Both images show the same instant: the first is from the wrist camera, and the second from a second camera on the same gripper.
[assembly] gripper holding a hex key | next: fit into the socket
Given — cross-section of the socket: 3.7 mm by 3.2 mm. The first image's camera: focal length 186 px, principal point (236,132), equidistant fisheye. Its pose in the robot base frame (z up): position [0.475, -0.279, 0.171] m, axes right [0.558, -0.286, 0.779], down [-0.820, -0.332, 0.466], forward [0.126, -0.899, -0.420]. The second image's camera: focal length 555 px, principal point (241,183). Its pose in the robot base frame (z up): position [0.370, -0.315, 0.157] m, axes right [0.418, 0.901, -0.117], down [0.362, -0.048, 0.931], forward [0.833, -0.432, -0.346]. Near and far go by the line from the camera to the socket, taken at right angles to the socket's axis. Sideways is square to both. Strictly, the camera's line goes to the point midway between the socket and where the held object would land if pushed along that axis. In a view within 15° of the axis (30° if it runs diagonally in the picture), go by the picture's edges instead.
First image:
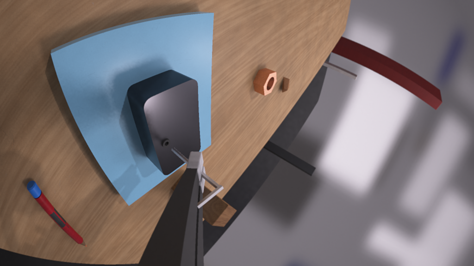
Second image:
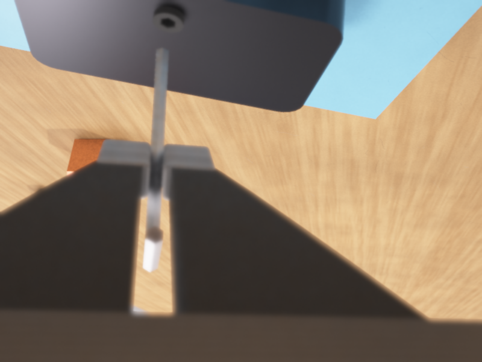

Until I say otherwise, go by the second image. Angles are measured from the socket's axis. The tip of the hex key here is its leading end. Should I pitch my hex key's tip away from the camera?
No.
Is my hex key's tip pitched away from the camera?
Yes.
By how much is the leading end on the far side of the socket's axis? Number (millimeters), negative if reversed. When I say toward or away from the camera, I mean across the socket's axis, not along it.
0.1
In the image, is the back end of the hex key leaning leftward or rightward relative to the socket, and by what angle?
Rightward, 6°
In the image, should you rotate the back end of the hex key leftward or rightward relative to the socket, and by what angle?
Leftward, 6°
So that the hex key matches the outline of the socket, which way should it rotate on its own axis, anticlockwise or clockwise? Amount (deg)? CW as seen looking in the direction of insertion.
Unclear from this view: probably between 5° clockwise and 24° anticlockwise. I'd look again from closer, or from another side.
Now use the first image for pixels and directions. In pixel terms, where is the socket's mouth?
(166,143)
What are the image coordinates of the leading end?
(172,149)
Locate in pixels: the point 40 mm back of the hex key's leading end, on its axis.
(209,180)
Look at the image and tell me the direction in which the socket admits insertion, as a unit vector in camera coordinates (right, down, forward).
[-0.78, -0.47, 0.42]
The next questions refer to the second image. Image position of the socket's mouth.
(167,23)
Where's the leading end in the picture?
(162,51)
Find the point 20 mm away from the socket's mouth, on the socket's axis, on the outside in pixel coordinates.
(152,100)
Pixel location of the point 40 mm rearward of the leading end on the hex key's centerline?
(153,220)
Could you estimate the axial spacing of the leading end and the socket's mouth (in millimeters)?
7.5 mm
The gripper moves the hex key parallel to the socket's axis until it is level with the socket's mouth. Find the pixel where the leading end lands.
(167,23)
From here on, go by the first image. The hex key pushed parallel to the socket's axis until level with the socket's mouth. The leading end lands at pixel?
(166,143)
